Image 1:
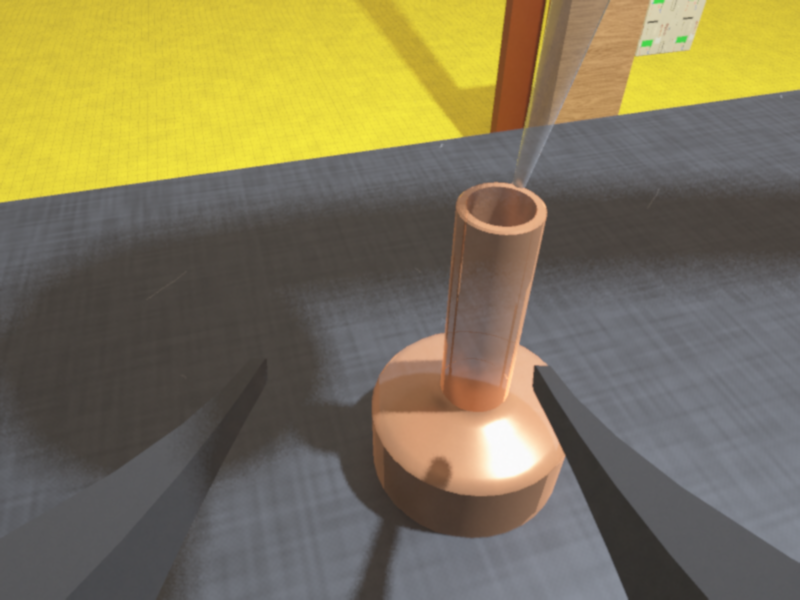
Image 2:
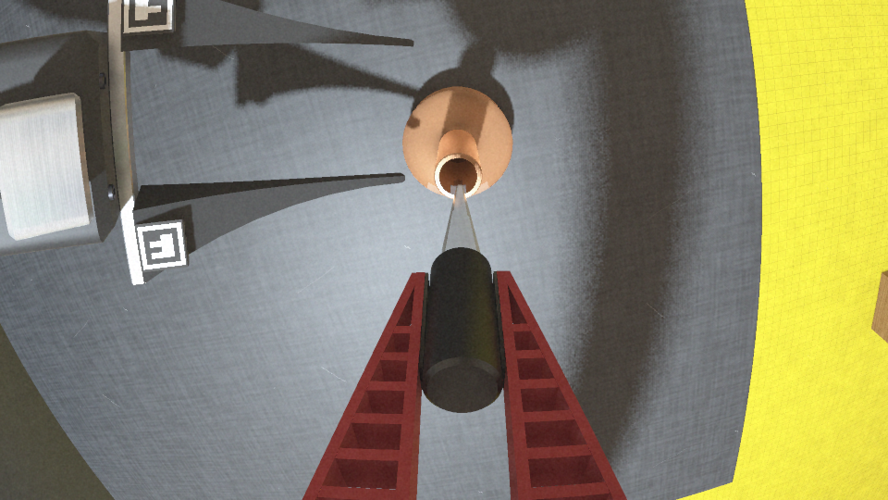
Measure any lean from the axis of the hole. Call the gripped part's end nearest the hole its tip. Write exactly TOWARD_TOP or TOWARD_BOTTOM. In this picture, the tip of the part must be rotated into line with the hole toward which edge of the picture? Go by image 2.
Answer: TOWARD_BOTTOM
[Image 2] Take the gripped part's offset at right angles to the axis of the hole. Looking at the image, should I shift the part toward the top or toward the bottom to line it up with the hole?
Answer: Shift it toward the top of the image.
